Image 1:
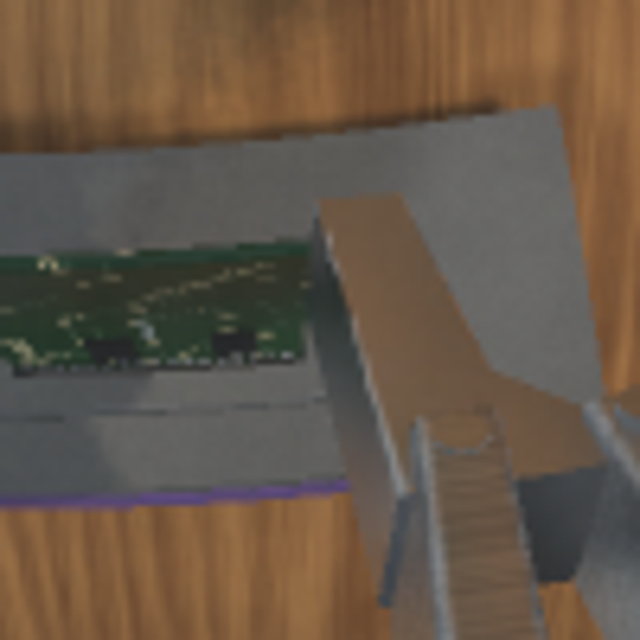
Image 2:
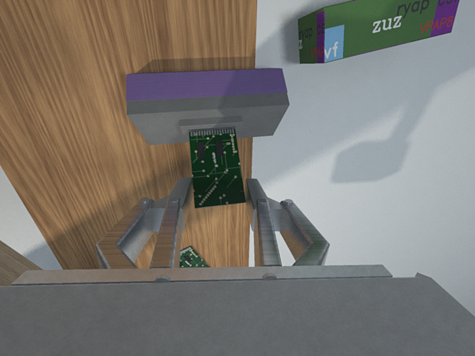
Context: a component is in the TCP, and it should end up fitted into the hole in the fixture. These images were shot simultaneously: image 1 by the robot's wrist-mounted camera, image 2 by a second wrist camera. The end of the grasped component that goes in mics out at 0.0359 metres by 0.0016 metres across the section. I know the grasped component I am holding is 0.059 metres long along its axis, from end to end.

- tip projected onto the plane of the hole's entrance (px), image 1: (158, 361)
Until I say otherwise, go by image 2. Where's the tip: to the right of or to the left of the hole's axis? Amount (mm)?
0.0 mm
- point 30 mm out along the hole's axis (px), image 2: (216, 165)
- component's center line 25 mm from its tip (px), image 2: (215, 160)
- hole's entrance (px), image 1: (158, 362)
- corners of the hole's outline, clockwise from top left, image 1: (14, 358), (303, 344), (304, 360), (14, 374)
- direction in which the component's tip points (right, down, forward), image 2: [-0.13, -0.96, 0.26]
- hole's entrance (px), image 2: (212, 128)
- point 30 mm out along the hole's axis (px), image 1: (139, 320)
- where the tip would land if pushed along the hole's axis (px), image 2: (212, 128)
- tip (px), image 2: (212, 130)
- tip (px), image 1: (157, 360)
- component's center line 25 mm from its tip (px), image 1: (141, 326)
